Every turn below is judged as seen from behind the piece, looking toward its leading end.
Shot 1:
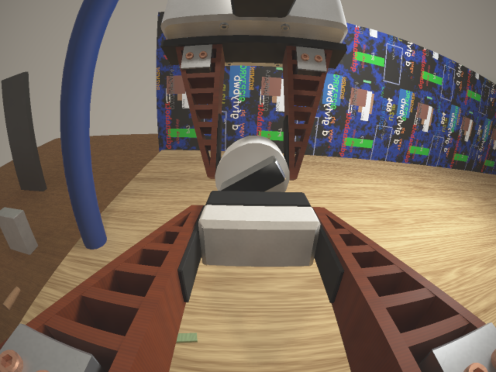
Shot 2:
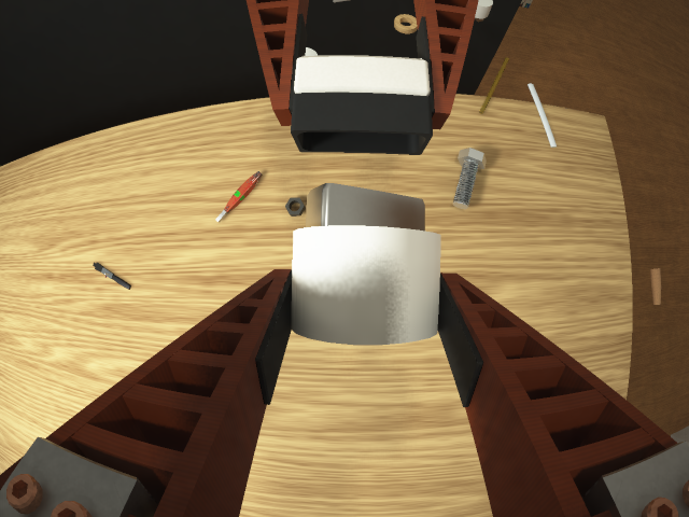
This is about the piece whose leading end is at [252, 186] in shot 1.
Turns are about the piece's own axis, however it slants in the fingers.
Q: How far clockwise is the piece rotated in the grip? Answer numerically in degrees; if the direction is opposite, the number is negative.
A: +31

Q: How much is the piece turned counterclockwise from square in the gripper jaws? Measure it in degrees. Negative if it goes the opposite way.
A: -31

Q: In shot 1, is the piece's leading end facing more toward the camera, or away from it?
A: toward
